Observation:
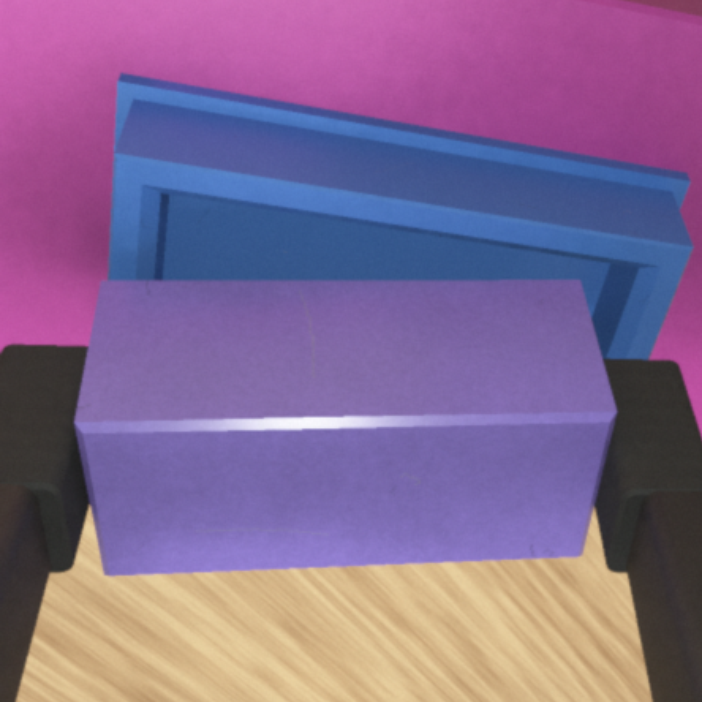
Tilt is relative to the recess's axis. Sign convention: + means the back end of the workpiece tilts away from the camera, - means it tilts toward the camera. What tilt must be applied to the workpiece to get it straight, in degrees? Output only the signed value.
-4.5
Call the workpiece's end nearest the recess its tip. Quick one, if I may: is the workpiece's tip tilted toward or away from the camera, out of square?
Toward
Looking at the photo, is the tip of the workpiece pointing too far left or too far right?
It's pointing too far left.
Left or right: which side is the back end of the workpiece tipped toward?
Right
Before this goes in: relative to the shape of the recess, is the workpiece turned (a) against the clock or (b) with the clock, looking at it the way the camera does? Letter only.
a
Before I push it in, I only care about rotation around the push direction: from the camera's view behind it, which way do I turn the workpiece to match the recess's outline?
Clockwise
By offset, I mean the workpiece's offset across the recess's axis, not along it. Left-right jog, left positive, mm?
-6 mm
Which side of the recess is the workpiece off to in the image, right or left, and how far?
Left, 6 mm
